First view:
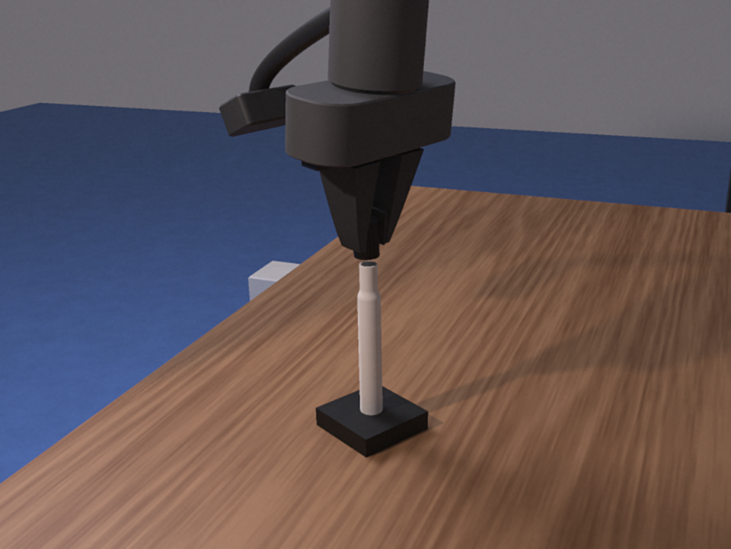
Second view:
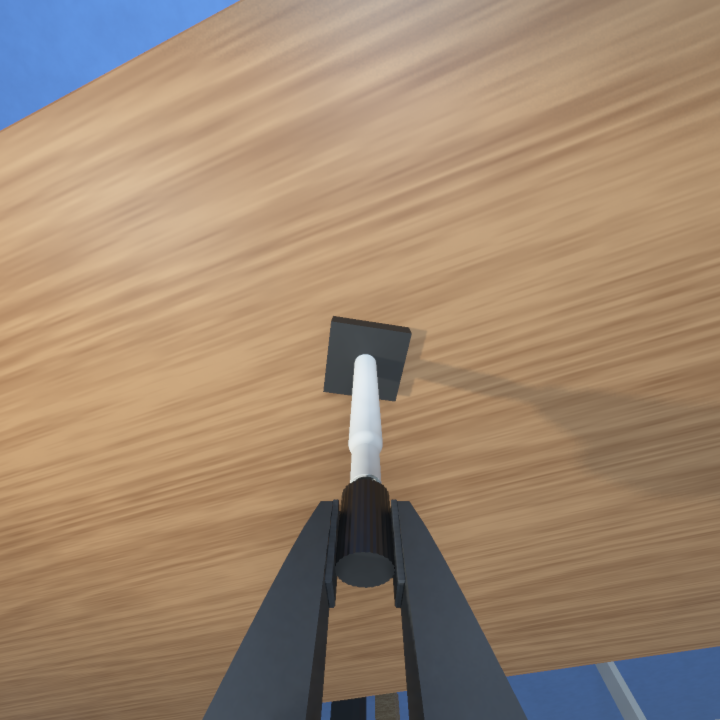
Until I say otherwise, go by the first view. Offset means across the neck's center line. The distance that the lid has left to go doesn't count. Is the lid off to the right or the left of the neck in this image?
The left

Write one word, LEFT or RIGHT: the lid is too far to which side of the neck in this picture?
LEFT

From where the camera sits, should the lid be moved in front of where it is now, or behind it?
in front
